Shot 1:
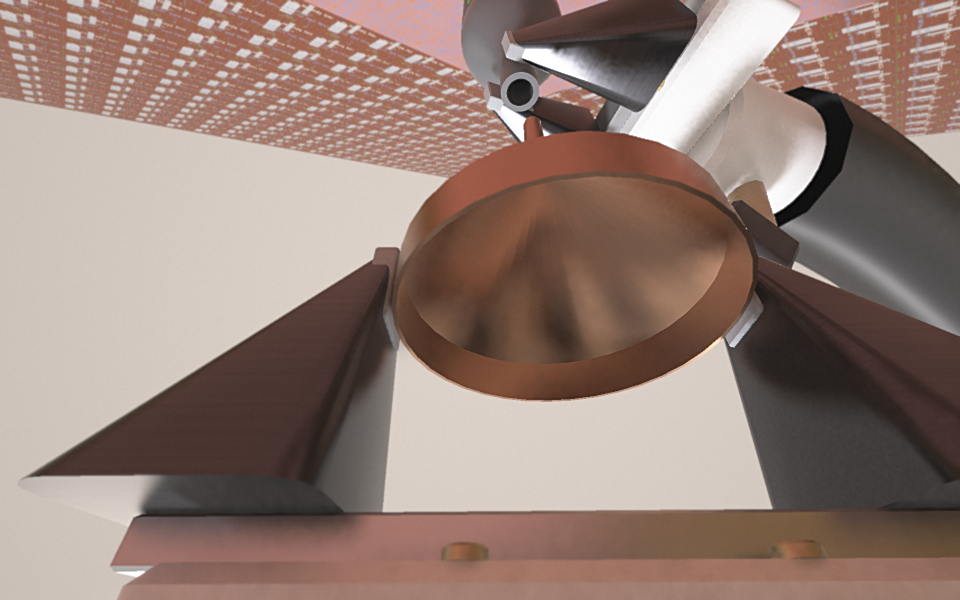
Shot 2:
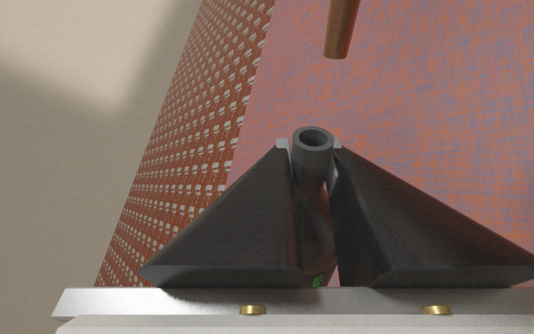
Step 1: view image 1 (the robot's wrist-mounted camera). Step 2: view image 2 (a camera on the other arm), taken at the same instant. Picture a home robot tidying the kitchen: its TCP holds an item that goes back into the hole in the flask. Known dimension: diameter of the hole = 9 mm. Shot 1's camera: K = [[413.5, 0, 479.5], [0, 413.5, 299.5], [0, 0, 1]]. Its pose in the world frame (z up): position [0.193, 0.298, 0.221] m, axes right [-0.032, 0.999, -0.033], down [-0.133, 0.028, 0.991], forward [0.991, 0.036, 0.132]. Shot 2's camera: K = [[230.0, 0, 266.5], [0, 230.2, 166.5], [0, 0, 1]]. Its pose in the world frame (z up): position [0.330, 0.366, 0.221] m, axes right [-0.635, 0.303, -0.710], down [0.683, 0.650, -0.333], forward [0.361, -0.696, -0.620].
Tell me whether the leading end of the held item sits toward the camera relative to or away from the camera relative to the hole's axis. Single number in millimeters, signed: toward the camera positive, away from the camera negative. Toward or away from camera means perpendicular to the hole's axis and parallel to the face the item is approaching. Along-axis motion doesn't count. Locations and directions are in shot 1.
0.5
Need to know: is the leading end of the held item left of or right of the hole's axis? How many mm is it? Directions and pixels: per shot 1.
right, 2.1 mm
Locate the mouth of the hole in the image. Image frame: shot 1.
(519, 92)
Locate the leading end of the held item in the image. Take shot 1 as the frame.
(532, 125)
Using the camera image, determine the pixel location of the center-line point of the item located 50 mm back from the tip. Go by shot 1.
(551, 236)
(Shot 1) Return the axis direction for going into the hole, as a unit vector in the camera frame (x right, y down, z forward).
[0.00, -0.76, 0.65]
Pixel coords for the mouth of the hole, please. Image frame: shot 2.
(313, 137)
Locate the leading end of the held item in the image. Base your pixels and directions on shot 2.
(334, 55)
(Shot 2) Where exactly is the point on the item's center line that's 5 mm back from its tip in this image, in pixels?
(339, 31)
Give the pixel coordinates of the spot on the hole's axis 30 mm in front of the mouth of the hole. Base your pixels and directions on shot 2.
(331, 26)
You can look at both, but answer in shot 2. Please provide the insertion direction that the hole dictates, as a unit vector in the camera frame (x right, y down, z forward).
[0.00, 0.73, 0.68]
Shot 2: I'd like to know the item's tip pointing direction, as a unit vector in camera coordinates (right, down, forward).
[0.00, 0.73, 0.68]
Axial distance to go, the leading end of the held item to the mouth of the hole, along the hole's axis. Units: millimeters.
24.5 mm
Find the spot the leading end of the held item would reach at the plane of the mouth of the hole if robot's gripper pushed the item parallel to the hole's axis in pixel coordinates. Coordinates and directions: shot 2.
(319, 140)
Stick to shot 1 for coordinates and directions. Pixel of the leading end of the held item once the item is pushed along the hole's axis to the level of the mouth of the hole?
(525, 89)
